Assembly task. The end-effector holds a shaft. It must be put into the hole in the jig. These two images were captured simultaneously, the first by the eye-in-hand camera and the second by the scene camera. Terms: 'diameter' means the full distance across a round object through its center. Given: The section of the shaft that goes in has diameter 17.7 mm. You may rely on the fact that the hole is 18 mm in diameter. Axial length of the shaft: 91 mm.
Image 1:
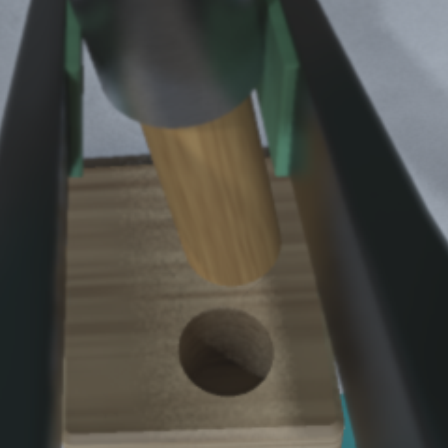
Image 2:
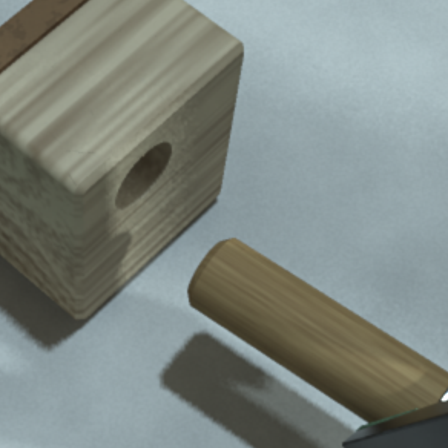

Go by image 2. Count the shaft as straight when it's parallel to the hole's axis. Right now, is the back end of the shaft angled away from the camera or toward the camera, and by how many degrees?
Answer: Away from the camera, 3 degrees
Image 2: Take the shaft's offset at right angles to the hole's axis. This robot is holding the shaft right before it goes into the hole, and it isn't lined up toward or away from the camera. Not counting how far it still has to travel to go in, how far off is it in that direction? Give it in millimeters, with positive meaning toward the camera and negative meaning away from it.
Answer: -8 mm
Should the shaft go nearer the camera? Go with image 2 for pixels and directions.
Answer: Yes
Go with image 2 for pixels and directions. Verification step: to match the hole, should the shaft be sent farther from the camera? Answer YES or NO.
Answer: NO
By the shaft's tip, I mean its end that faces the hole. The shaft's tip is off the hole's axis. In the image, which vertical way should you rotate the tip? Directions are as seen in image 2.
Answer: Up
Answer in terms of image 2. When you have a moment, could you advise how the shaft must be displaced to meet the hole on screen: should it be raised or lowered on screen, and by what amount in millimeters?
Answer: Raised, 7 mm
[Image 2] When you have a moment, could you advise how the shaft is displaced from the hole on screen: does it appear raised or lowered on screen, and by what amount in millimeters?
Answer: Lowered, 7 mm
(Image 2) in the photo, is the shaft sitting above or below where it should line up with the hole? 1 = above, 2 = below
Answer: 2
